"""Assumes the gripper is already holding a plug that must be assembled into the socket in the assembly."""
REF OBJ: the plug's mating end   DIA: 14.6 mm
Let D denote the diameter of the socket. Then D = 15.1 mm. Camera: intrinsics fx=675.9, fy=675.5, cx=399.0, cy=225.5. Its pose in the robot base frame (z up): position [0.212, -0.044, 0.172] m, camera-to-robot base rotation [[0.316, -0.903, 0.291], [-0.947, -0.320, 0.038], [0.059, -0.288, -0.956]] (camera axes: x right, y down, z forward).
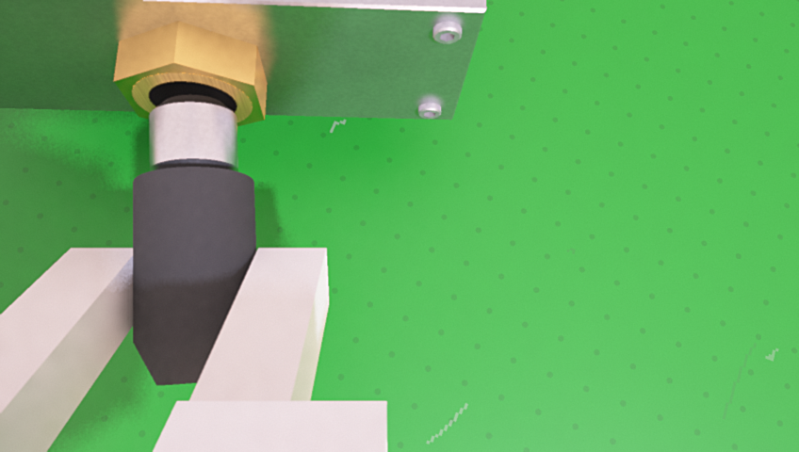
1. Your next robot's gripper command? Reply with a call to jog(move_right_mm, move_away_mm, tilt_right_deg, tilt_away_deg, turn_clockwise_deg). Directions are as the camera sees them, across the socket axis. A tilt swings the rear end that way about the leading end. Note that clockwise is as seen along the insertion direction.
jog(-0.1, 0.0, -6, -4, 0)
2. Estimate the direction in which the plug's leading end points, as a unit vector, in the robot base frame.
[0.92, 0.39, 0.10]
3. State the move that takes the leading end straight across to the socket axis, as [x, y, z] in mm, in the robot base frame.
[0.0, 0.1, 0.0]
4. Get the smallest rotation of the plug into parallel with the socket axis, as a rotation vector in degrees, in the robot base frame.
[-2, 5, -5]
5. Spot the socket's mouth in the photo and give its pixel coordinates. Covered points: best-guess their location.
[193, 101]
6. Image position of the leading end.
[193, 106]
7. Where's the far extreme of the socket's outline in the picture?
[191, 119]
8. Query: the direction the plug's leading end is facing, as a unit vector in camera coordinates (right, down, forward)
[-0.07, -0.98, 0.19]
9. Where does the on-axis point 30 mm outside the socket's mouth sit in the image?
[177, 268]
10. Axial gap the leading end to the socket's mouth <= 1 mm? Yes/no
Yes
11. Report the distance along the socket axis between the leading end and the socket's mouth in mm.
0.8 mm
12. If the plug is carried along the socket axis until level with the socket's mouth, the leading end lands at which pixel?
[194, 101]
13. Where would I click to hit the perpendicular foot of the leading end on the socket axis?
[193, 105]
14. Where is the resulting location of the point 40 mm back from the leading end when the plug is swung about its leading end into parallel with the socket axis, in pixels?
[171, 334]
